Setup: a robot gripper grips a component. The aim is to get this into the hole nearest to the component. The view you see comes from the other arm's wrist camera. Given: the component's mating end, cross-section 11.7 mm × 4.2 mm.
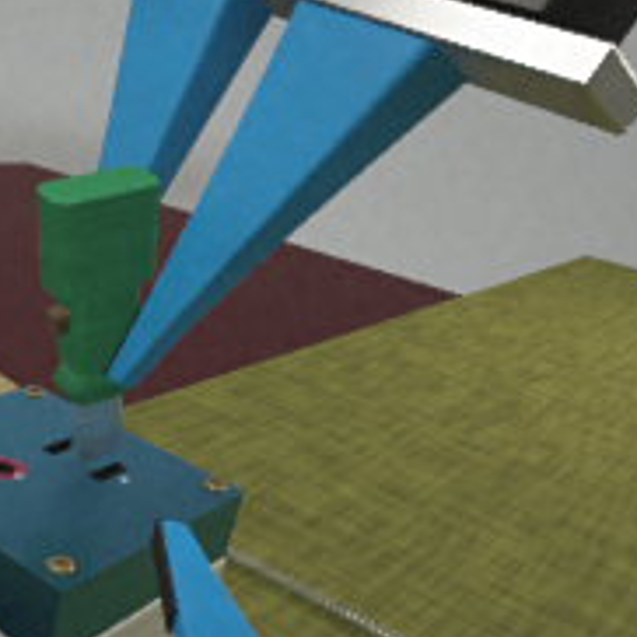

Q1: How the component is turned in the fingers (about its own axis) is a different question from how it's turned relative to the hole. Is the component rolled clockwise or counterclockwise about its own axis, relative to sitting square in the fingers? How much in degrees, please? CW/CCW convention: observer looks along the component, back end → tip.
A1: Unclear from this view: probably between 28° clockwise and 7° counterclockwise. A closer look or another angle would help.
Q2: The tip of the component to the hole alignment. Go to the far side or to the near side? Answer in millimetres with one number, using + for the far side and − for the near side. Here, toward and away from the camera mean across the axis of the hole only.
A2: -3
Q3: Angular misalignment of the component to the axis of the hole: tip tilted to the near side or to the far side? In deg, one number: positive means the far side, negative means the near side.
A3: 12
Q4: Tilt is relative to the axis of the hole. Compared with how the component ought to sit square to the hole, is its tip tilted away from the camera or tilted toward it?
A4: Away from the camera
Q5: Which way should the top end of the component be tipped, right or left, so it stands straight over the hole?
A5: It should be tipped right.
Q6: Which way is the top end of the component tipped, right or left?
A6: It's tipped left.
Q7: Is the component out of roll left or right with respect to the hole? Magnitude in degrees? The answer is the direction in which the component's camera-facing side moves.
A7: Hard to tell from this view: probably between 36° left and 1° left. I'd look again from closer, or from another side.
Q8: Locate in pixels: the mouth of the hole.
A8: [108, 471]
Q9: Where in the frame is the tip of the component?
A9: [96, 452]
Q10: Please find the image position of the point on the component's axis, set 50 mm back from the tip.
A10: [97, 266]
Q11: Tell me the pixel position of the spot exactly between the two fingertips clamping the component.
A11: [92, 359]
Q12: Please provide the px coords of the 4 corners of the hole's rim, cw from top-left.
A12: [86, 474], [116, 461], [129, 468], [99, 482]
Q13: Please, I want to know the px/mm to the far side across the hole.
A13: 1.9
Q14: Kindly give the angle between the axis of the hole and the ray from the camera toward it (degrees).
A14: 62°
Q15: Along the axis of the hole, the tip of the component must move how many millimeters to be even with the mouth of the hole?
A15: 3 mm
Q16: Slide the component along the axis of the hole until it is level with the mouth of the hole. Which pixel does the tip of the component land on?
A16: [93, 464]
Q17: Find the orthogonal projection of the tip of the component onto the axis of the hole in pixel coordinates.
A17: [110, 459]
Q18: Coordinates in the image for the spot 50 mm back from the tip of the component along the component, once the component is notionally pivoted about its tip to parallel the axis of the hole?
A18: [135, 253]
